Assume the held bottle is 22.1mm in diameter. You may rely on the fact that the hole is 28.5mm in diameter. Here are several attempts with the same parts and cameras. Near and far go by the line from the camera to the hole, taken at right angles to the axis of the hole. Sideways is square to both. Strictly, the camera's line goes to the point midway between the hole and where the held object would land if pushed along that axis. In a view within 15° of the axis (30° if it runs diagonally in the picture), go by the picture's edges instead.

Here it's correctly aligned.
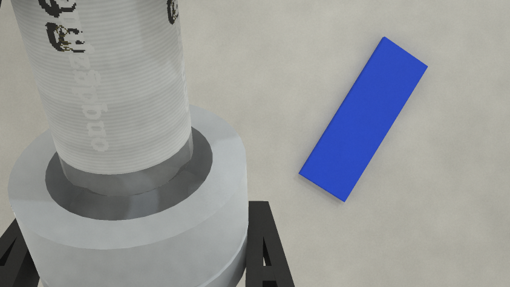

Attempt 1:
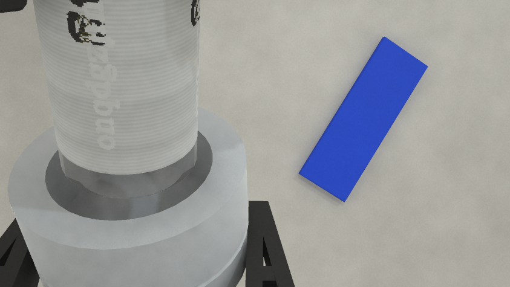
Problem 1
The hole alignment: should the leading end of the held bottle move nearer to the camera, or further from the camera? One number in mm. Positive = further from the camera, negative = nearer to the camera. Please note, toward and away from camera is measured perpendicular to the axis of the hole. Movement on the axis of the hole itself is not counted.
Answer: 2.5
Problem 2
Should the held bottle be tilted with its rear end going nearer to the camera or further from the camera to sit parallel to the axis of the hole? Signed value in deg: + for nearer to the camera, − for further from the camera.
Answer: 0
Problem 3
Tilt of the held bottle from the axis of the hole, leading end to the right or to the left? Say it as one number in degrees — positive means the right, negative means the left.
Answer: -6
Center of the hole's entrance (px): (130, 162)

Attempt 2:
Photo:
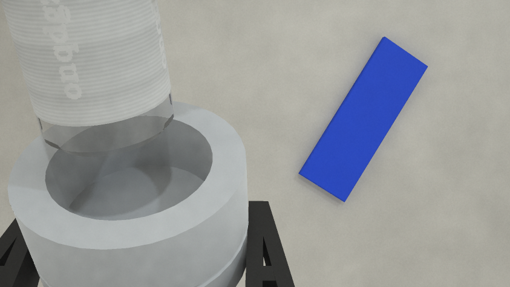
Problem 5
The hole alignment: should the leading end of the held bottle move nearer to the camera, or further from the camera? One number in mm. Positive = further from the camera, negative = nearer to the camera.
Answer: -3.2
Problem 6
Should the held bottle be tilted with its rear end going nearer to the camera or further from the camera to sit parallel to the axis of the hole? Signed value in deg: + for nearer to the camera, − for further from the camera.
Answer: 9
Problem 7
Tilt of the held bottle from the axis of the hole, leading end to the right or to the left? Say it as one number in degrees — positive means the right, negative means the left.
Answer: 0
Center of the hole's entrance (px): (130, 162)

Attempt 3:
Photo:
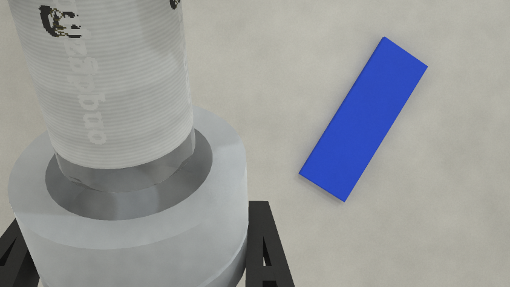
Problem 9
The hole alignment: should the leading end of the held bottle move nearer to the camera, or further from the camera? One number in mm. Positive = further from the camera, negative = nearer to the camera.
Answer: 3.0
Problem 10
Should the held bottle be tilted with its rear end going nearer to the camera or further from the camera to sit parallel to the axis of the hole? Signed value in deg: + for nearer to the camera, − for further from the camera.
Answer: 0
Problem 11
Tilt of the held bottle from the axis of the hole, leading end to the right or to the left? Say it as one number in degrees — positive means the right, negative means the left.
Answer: 0
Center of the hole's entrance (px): (130, 162)

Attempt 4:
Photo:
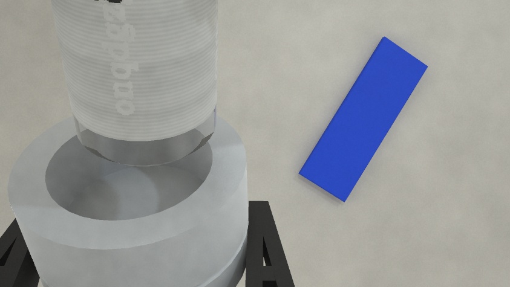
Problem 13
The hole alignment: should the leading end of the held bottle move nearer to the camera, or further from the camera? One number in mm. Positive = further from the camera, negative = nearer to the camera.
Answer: 2.8
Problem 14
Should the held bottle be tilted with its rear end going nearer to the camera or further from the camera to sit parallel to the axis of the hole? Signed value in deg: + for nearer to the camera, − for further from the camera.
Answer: -2
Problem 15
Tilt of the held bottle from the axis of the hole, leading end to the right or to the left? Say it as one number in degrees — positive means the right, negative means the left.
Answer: -4
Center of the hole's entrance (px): (130, 162)

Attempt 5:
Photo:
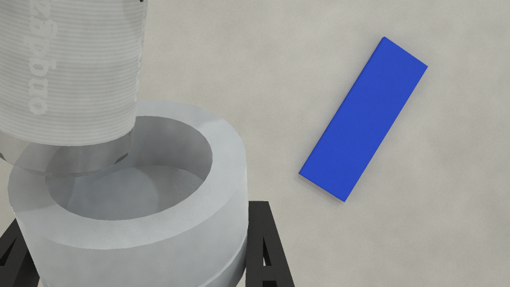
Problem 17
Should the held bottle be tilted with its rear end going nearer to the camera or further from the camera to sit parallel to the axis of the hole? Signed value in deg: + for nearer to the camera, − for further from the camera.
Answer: 7
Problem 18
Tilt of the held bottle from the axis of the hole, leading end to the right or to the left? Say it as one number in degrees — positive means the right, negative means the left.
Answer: -15
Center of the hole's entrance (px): (130, 162)

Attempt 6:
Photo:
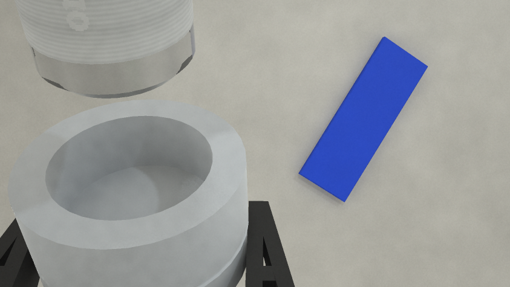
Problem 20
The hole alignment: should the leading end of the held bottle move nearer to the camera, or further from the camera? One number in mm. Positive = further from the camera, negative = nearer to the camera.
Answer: 4.9
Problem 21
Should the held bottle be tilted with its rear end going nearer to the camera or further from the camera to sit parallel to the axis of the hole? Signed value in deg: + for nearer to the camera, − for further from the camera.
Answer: -3
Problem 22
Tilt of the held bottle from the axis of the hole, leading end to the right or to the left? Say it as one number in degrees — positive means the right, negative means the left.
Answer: 0
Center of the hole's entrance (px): (130, 162)

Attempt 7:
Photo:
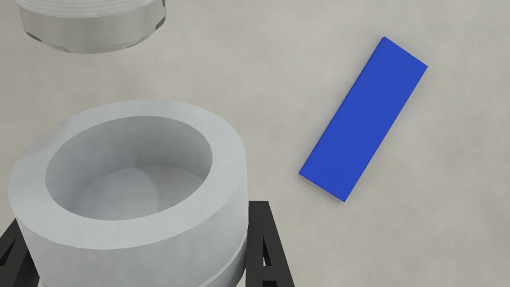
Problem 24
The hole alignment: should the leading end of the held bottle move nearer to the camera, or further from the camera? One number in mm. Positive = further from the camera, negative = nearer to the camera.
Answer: -8.0
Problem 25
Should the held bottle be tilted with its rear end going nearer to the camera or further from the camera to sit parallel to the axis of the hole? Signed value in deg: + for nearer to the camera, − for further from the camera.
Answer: 1
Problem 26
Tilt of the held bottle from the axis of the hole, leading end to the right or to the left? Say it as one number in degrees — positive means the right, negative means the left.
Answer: -2
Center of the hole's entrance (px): (130, 162)
